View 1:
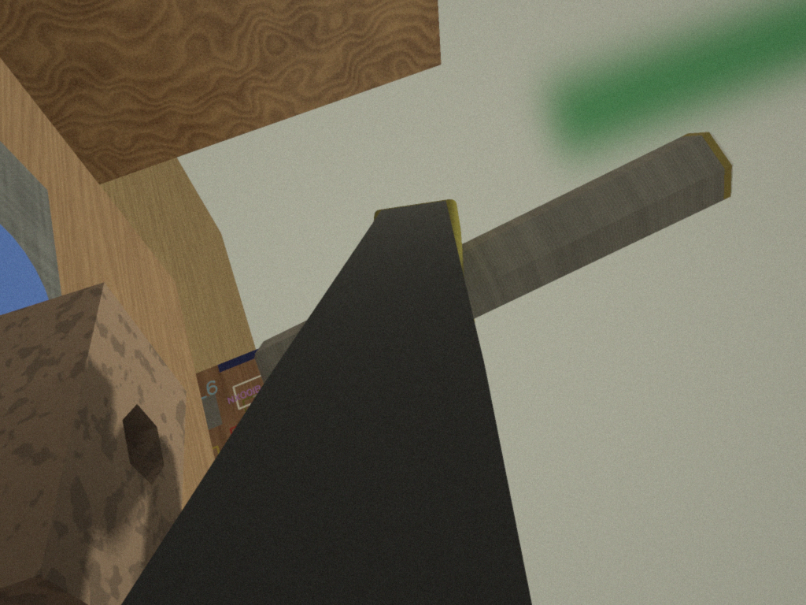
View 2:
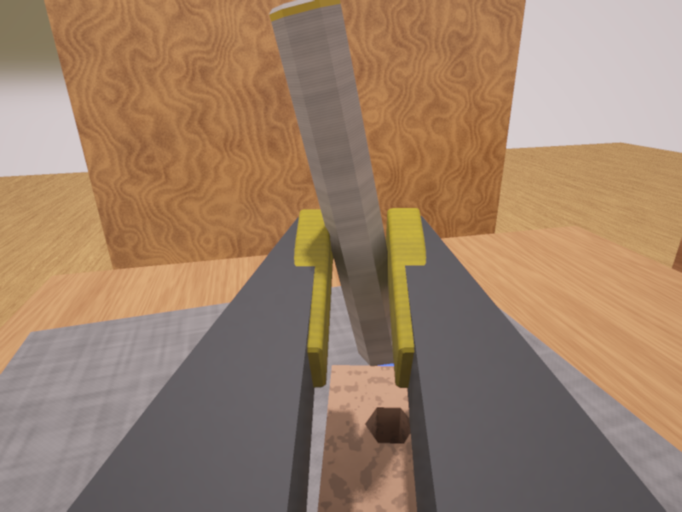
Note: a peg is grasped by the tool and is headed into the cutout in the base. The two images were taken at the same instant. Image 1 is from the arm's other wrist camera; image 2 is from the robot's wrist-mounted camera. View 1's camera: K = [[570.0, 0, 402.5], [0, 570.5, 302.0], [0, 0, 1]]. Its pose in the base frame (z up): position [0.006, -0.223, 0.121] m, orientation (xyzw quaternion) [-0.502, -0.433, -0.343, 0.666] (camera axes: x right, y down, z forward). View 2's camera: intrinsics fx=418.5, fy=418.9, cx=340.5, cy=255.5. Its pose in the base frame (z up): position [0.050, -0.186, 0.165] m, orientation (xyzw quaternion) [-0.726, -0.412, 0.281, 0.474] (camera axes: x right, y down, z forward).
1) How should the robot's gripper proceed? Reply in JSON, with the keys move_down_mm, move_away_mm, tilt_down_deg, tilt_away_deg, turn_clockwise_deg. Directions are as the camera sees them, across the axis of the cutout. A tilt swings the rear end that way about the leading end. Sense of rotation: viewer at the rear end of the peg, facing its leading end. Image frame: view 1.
{"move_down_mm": 3.4, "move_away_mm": -0.4, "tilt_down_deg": 7, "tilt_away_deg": 9, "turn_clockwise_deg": 1}
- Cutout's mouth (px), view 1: x=144, y=443
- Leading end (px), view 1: x=271, y=375
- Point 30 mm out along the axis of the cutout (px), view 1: x=350, y=374
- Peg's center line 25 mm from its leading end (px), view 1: x=431, y=298
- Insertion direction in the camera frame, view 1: [-0.95, 0.31, -0.05]
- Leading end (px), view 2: x=382, y=351
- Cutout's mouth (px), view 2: x=389, y=424
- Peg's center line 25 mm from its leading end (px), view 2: x=359, y=251
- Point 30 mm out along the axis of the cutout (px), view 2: x=394, y=320
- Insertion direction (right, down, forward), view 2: [0.02, 0.88, 0.48]
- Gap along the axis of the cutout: 19.4 mm
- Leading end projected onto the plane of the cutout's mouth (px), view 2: x=380, y=414
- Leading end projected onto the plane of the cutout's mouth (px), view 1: x=138, y=419
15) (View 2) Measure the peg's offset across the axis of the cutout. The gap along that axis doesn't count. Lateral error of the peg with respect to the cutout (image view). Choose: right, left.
Left
